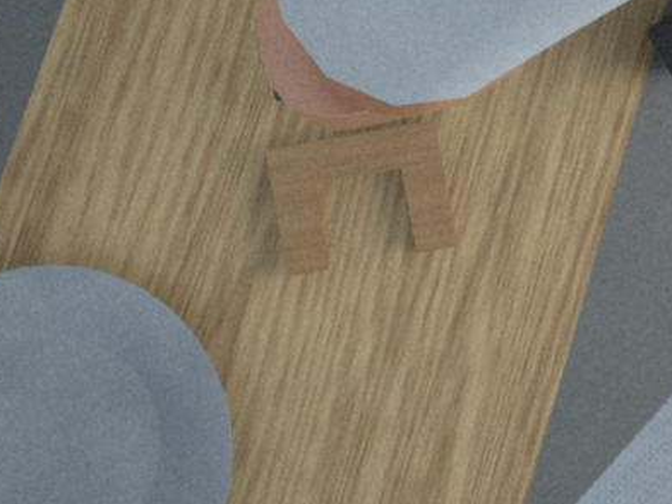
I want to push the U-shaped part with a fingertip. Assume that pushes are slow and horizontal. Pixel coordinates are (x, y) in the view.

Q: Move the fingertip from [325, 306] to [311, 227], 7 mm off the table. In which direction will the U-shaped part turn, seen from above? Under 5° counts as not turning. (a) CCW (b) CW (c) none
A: b
